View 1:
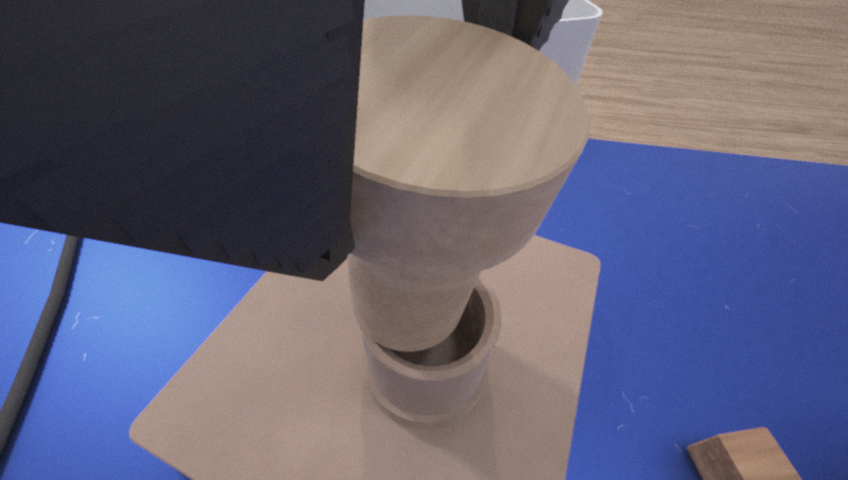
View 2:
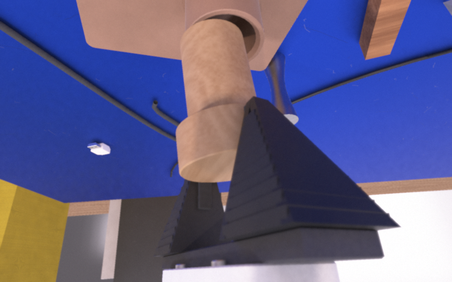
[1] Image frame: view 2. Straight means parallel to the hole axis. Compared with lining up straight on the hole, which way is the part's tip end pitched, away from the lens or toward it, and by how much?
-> Toward the lens, 3°

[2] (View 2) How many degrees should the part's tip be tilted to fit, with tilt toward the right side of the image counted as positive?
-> 5°

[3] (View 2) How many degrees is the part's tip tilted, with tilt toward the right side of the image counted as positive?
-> -5°

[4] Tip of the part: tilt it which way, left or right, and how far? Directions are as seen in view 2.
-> 5° to the right

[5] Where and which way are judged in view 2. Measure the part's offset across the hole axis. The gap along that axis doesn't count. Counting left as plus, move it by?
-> -6.6 mm

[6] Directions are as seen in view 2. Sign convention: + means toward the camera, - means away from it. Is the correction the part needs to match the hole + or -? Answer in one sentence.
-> The correction is -.

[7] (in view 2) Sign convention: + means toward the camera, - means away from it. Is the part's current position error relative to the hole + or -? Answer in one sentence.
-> The error is +.

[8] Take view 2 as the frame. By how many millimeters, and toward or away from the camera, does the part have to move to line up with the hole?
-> 1.9 mm away from the camera.
